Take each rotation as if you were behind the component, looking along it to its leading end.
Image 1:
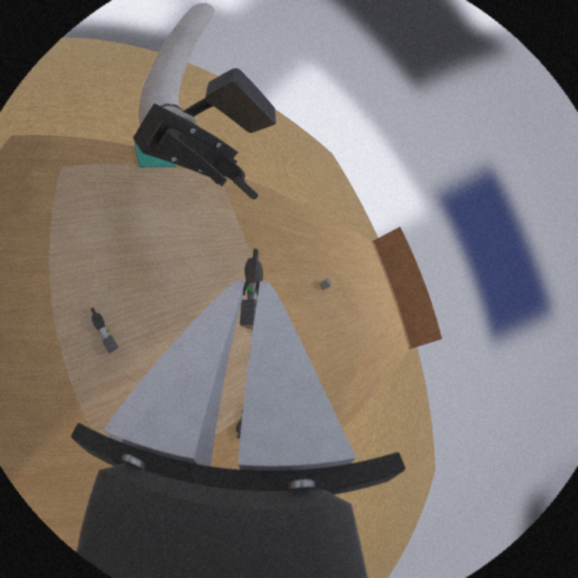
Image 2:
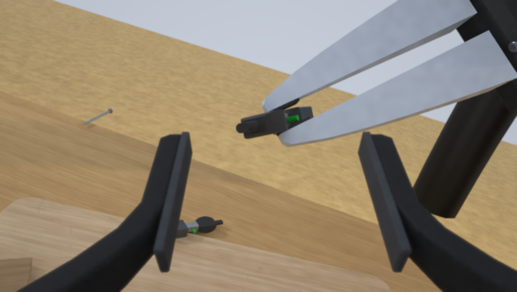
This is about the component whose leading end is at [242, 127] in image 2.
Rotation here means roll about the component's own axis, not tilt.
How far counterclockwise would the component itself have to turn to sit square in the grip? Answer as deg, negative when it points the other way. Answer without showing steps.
-18.6
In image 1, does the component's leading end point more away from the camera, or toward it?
away
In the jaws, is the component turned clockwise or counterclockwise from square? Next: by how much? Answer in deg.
18.6 degrees counterclockwise
